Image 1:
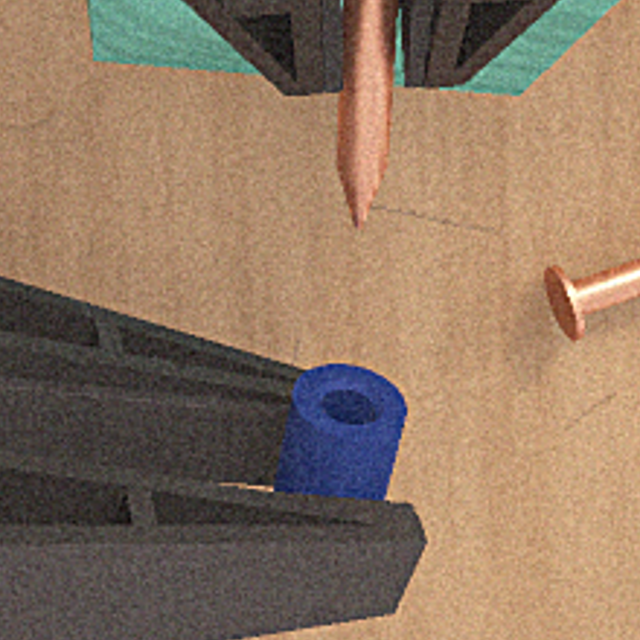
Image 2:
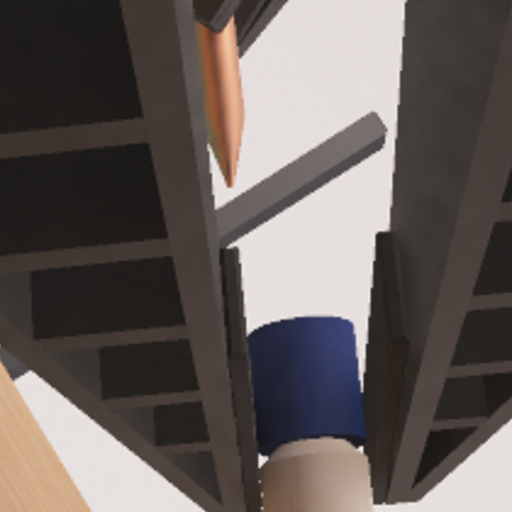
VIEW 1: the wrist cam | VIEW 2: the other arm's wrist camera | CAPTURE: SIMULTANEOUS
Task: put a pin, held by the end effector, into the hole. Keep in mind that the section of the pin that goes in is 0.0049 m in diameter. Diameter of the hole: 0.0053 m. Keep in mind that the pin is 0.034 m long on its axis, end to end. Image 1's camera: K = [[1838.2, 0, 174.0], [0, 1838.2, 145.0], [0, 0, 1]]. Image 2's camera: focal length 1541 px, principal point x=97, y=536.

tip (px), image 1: x=358, y=226
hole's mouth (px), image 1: x=349, y=401
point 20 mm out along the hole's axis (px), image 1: x=388, y=235
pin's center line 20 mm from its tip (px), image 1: x=368, y=43
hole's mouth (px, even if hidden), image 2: x=300, y=332
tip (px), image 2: x=230, y=186
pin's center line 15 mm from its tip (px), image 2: x=214, y=50
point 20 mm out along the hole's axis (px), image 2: x=283, y=154
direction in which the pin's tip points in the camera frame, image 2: [0.11, 0.99, -0.05]
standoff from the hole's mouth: 16.7 mm
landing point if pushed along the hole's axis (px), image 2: x=244, y=336
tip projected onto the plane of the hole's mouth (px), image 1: x=328, y=362
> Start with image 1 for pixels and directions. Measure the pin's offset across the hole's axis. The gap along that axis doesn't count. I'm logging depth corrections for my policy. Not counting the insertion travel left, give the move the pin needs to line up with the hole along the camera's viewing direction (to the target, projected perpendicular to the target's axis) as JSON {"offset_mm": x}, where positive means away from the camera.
{"offset_mm": -5.2}
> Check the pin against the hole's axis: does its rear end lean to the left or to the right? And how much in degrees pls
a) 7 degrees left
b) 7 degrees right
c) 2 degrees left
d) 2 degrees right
a
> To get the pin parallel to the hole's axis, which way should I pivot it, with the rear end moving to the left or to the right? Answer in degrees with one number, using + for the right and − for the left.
7
